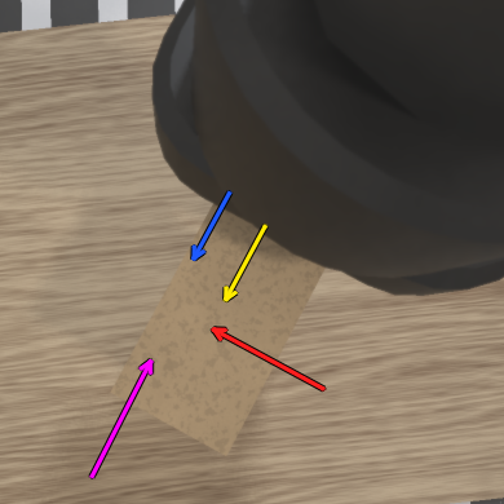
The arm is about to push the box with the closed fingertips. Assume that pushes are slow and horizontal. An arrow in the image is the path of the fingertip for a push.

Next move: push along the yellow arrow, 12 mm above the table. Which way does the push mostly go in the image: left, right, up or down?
down

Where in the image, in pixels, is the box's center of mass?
[211, 327]

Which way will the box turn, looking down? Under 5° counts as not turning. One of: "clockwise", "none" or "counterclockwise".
none
